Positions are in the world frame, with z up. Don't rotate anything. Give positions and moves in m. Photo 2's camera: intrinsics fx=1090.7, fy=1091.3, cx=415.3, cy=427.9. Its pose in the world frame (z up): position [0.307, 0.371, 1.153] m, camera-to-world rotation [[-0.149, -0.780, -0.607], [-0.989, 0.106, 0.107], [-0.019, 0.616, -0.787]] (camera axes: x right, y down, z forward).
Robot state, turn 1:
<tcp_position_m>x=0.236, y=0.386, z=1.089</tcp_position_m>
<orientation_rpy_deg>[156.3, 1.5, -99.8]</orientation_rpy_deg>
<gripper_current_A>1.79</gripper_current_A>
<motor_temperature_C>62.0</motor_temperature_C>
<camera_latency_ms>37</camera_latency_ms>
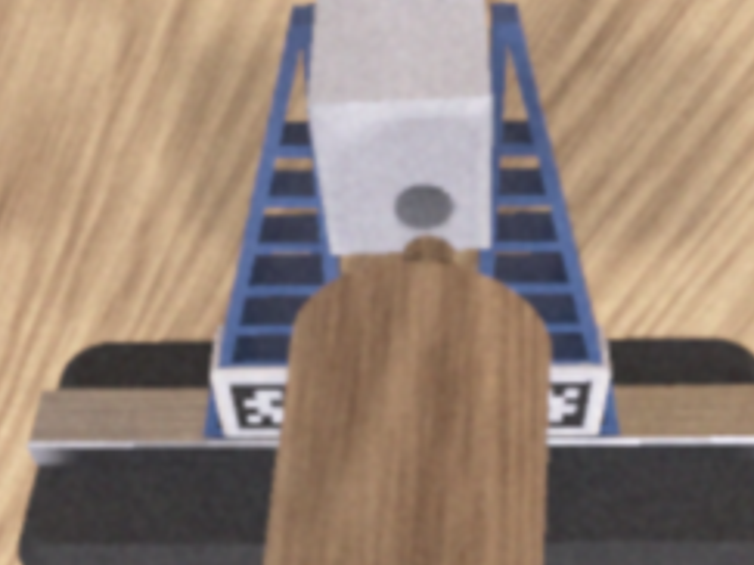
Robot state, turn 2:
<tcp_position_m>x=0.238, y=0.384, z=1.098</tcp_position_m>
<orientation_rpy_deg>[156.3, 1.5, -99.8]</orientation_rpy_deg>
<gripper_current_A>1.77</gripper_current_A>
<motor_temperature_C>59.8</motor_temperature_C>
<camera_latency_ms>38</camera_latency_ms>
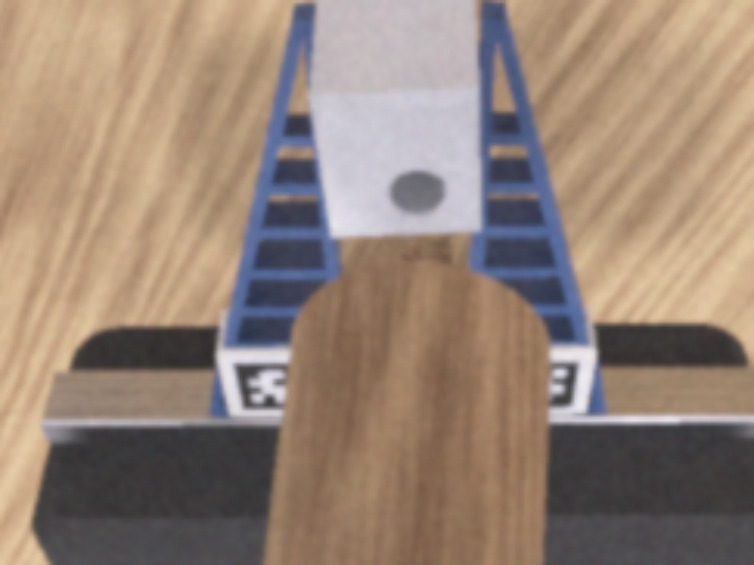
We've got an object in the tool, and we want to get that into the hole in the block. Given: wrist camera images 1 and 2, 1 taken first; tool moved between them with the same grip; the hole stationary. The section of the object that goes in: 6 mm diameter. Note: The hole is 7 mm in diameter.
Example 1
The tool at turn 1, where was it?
x=0.236, y=0.386, z=1.089
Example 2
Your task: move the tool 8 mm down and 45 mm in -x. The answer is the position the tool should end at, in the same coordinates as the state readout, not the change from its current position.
x=0.193, y=0.384, z=1.090
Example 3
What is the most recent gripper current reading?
1.77 A
